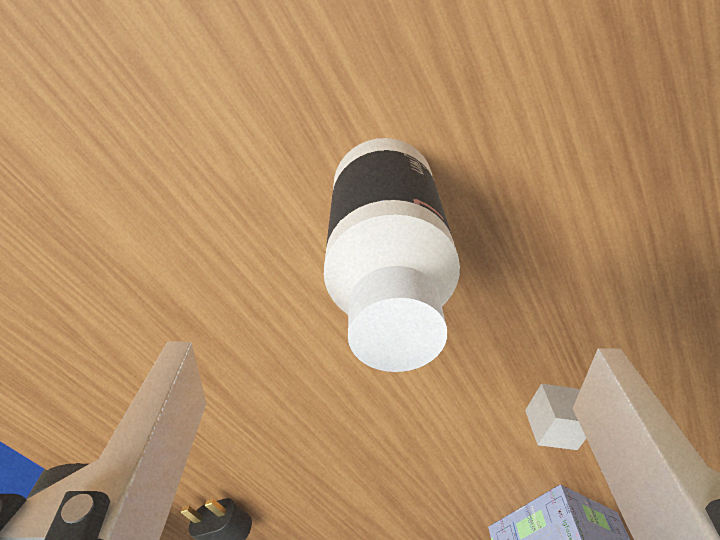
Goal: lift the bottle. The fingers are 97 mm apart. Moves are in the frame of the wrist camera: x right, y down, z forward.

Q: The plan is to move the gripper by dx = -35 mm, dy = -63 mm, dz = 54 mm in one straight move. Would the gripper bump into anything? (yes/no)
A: yes

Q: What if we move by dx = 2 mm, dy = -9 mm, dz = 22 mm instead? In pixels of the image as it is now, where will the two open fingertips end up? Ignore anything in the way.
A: (229, 328) and (554, 334)

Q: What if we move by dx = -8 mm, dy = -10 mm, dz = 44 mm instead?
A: (220, 316) and (501, 321)
